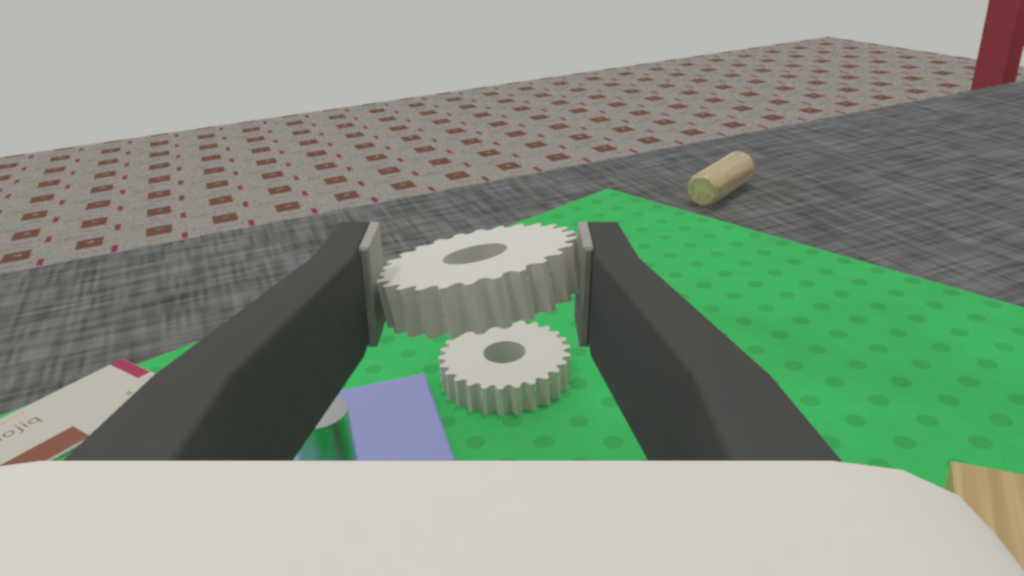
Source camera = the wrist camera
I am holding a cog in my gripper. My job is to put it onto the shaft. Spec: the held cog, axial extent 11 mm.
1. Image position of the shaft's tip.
(318, 411)

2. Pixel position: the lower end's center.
(484, 297)

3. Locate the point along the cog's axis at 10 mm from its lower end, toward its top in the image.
(475, 255)

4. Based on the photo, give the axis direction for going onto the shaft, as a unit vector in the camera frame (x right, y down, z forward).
[0.06, 0.90, 0.44]

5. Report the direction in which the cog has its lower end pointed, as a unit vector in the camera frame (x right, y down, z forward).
[0.19, 0.94, 0.30]

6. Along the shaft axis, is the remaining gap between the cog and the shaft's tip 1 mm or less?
no

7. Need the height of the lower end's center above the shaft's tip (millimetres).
21.5 mm

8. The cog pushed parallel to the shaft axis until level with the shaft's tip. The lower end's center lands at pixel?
(491, 378)

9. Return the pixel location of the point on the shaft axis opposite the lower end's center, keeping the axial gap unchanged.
(301, 329)

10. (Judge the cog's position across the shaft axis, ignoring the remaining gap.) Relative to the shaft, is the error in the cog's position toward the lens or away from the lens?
Away from the lens

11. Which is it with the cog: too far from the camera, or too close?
Too far from the camera, 2.1 mm.

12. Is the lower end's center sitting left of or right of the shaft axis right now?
right

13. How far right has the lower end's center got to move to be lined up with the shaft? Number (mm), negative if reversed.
-40.3

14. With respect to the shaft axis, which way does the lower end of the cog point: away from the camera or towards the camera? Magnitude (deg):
towards, 10°

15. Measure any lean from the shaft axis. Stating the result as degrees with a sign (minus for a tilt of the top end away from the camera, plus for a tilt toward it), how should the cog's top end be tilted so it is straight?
+10°

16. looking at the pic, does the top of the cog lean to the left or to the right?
left

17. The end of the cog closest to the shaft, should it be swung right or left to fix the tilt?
It should be swung left.
